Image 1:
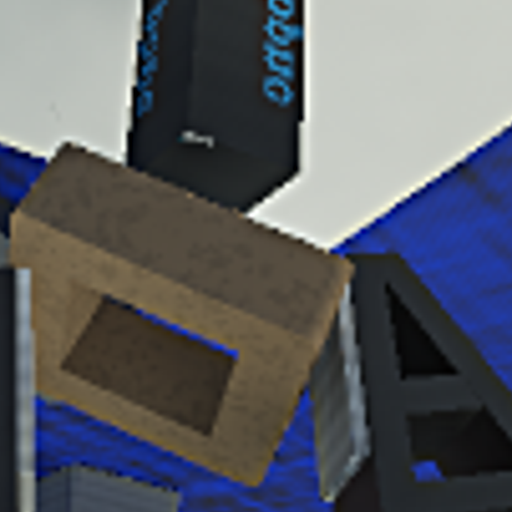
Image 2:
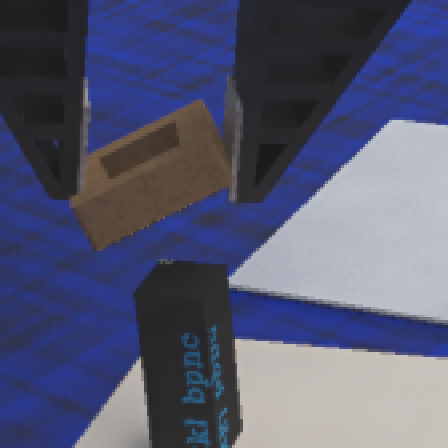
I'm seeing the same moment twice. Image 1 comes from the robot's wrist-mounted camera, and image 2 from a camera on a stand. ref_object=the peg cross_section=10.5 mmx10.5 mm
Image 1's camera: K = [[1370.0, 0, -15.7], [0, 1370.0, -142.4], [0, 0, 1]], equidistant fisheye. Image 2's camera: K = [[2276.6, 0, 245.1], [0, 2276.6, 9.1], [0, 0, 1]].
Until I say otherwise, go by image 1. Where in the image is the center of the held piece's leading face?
(186, 286)
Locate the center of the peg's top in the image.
(209, 181)
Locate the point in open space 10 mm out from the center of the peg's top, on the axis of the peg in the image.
(200, 292)
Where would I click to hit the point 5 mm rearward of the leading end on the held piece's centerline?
(157, 337)
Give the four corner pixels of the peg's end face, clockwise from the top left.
(121, 187), (187, 130), (301, 173), (230, 226)
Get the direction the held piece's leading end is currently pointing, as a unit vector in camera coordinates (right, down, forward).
[0.50, -0.54, 0.68]
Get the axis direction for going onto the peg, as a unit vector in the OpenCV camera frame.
[0.16, -0.71, 0.68]
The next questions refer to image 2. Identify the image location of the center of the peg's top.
(180, 278)
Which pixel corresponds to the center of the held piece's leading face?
(161, 195)
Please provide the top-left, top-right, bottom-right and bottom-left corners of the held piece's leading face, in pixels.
(92, 205), (224, 140), (235, 184), (94, 254)
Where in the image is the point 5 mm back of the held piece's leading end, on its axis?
(145, 165)
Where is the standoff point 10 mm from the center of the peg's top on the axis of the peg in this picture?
(174, 215)
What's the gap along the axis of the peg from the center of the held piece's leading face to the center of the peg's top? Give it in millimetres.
11.6 mm
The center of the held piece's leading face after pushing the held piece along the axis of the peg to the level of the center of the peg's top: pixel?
(168, 267)
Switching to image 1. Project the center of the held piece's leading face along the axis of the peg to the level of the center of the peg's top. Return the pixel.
(197, 153)
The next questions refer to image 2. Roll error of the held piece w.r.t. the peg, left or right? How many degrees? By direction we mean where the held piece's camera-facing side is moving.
25.5° right
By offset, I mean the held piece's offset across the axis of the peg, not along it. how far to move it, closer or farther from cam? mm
closer, 3.9 mm
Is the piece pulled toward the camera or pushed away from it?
pushed
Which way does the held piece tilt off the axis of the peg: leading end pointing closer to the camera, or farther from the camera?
closer
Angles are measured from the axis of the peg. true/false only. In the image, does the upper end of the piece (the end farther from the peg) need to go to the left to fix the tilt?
false
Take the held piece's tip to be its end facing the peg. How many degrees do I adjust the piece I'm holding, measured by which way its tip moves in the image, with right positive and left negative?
-20.8°
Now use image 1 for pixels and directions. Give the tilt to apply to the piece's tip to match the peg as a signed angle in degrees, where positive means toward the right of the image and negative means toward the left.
-20.0°
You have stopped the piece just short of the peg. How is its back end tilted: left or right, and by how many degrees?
Left, 20.0°
